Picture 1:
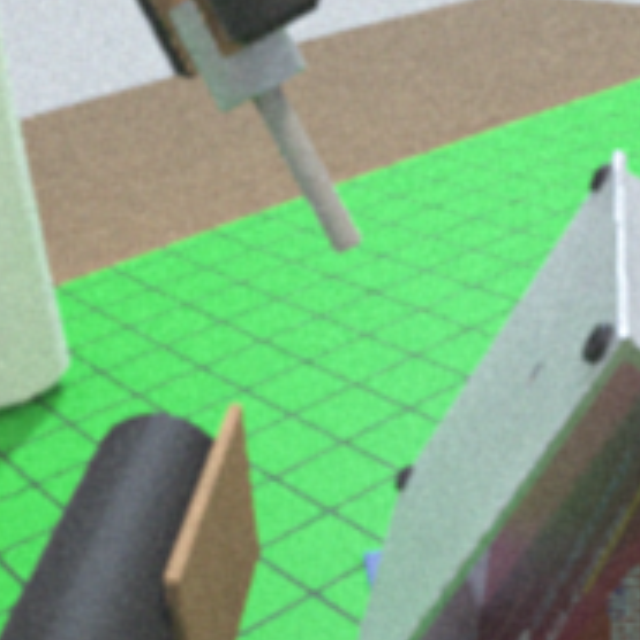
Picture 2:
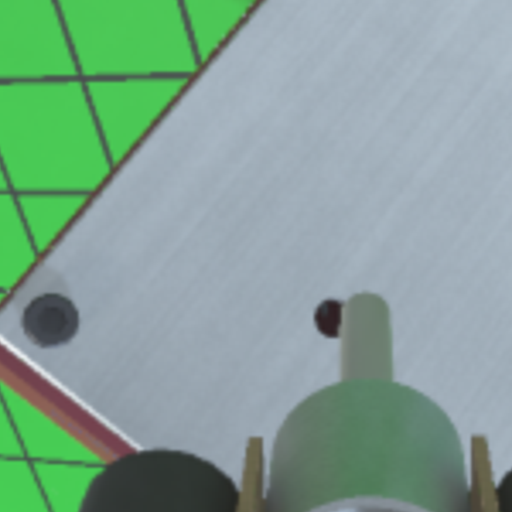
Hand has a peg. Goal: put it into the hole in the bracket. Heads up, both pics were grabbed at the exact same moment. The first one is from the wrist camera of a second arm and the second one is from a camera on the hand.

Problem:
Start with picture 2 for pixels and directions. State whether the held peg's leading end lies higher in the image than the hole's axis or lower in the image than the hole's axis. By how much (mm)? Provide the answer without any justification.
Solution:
Lower, 0.2 mm
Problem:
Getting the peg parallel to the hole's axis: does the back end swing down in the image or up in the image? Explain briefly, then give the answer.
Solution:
Tip at [365, 313]
30 mm back along its center line: [367, 464]
If it were straight, that would be at [482, 289]
The difference has a component of 148.1 px down in the image
At about 12.24 px/mm, that's 148.1 / 12.24 = 12.1 mm
Its back end leans asin(12.1 / 30) = 24° that way, so its tip points up in the image
So: Up
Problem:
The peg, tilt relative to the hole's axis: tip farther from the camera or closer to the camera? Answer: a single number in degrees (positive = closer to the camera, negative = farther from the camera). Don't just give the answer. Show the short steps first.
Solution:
Tip at [365, 313]
30 mm back along its center line: [367, 464]
If it were straight, that would be at [482, 289]
The difference has a component of 127.3 px closer to the camera
At about 11.41 px/mm, that's 127.3 / 11.41 = 11.2 mm
Its back end leans asin(11.2 / 30) = 22° that way, so its tip points farther from the camera
So: -22
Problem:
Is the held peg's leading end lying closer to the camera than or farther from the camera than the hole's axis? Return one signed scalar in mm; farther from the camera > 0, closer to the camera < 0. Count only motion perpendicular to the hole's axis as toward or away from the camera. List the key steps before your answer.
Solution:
Picture 2: tip at [365, 313], hole at [333, 318]
Picture 1: tip at [349, 247], hole at [533, 375]
Let g be the gap along the axis, d the offset away from picture 2's camera, and s the offset downward in picture 2
s ≈ 0.2 mm
In picture 2 it looks 3.3 mm out along the axis: 0.3 g + 0.95 d = 3.3
In picture 1 it looks 36.8 mm out along the axis: 0.98 g + 0.18 d + 0.08 s = 36.8
Solving: g = 39.2 mm, d = -8.9 mm
So: -8.9
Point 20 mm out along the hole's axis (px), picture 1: [434, 321]
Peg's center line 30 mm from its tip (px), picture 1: [263, 88]
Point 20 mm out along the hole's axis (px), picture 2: [384, 307]
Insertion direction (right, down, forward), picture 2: [-0.32, 0.12, 0.94]
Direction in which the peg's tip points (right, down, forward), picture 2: [-0.01, -0.36, 0.93]
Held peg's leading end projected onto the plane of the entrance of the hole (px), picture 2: [269, 333]
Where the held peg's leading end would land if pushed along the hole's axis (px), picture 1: [553, 359]
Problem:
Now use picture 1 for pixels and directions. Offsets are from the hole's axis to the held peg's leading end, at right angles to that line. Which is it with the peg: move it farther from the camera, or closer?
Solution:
Move it farther from the camera, 8.0 mm.
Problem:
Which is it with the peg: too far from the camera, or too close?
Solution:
Too close to the camera, 8.0 mm.
